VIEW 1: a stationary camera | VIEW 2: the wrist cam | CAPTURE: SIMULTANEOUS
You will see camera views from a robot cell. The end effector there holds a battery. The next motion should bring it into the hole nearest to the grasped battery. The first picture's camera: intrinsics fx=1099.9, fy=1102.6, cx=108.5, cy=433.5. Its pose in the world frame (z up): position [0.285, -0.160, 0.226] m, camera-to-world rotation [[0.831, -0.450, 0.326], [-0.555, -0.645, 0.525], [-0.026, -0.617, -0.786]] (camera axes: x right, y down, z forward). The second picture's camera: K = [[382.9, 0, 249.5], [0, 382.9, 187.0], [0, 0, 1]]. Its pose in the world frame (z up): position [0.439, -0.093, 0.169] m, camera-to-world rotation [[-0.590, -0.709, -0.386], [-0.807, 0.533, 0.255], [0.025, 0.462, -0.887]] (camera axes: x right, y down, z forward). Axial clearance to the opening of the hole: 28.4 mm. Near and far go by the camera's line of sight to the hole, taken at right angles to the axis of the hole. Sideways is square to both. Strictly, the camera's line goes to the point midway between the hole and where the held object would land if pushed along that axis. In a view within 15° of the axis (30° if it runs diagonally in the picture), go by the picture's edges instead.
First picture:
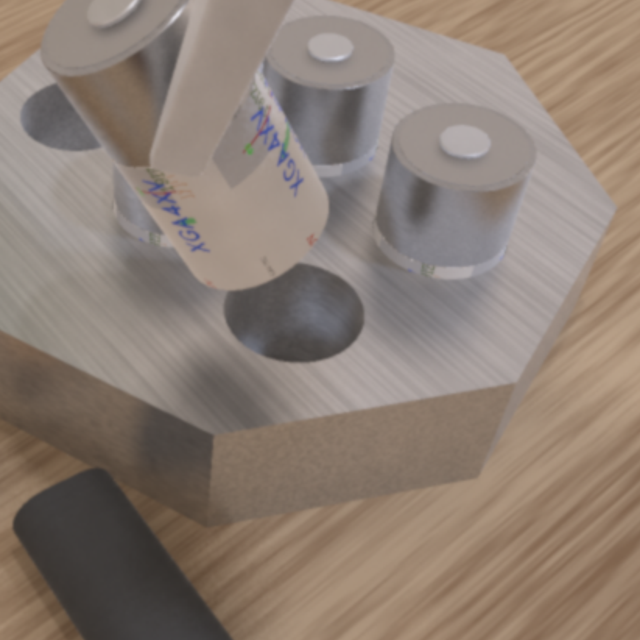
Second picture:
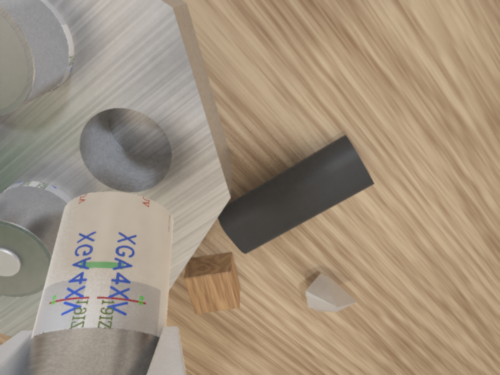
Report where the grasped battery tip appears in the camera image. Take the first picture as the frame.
(257, 230)
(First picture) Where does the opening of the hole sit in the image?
(293, 310)
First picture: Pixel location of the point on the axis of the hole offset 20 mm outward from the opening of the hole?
(303, 247)
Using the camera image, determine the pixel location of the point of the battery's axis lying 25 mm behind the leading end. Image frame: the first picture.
(206, 149)
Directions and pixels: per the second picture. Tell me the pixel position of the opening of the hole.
(126, 152)
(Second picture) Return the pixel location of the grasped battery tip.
(120, 219)
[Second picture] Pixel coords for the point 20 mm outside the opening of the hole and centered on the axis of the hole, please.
(109, 176)
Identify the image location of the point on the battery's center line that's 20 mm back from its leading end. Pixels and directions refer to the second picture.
(111, 279)
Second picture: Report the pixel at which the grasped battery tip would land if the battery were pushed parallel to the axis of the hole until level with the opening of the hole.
(141, 179)
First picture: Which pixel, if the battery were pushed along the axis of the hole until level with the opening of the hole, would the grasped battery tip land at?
(247, 322)
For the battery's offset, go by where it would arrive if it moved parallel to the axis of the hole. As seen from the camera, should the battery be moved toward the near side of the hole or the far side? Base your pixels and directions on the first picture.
far
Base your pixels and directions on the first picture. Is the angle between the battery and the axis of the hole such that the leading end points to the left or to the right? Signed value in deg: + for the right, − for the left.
+28.1
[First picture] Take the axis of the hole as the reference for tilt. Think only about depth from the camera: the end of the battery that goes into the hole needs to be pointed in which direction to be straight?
Toward the camera
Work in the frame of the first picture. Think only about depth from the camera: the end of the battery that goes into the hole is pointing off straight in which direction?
Away from the camera
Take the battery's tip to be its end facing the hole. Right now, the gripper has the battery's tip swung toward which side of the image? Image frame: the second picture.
Left
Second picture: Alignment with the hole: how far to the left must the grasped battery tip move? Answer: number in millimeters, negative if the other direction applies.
+9.5
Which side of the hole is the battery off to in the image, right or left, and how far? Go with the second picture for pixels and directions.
Right, 9.5 mm
